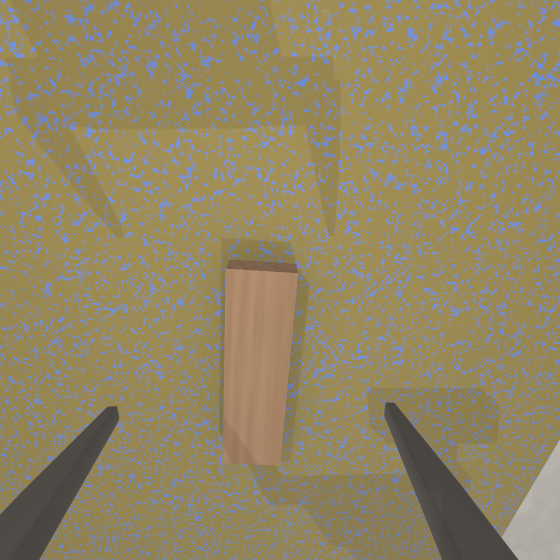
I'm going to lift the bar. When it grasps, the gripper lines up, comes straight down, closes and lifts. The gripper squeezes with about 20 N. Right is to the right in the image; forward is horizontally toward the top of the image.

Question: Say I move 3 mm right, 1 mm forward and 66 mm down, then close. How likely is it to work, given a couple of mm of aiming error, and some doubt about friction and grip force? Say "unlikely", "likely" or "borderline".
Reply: likely

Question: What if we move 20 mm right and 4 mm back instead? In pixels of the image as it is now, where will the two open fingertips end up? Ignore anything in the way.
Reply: (171, 419) and (434, 416)

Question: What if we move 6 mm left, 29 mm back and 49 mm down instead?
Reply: (154, 390) and (340, 388)

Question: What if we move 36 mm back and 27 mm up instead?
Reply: (100, 555) and (397, 550)

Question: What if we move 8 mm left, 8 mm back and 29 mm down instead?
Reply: (130, 383) and (346, 380)

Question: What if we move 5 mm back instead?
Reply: (120, 421) and (383, 418)

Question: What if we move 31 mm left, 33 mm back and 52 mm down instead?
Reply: (111, 393) and (293, 391)

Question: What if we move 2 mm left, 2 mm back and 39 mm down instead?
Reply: (150, 359) and (355, 356)

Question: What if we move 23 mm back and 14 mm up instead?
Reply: (111, 490) and (389, 486)
